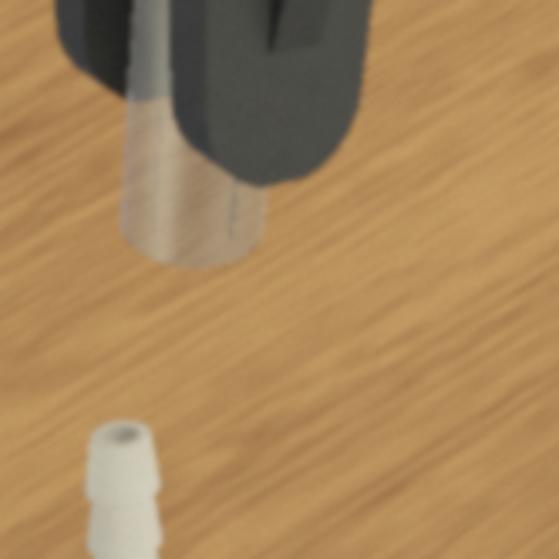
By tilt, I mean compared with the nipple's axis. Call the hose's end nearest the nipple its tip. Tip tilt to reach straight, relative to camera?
14° toward the camera.

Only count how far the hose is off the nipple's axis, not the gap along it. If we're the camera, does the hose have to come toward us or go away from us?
toward us

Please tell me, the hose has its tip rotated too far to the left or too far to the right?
Too far to the left.

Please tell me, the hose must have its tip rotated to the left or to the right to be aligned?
To the right.

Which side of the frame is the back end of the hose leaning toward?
Right

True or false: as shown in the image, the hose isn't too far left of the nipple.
True

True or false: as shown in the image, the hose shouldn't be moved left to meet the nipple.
False
